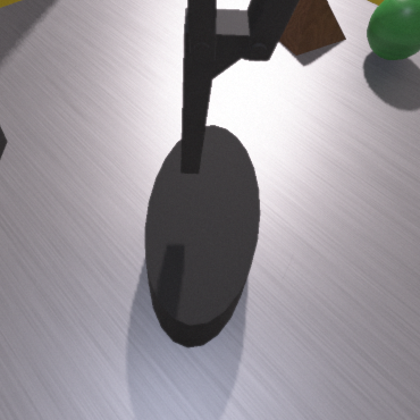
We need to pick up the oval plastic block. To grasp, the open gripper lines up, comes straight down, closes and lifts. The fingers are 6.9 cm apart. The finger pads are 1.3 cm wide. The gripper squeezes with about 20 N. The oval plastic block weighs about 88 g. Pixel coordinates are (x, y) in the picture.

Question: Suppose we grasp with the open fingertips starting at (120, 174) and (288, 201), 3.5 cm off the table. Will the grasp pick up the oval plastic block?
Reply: No
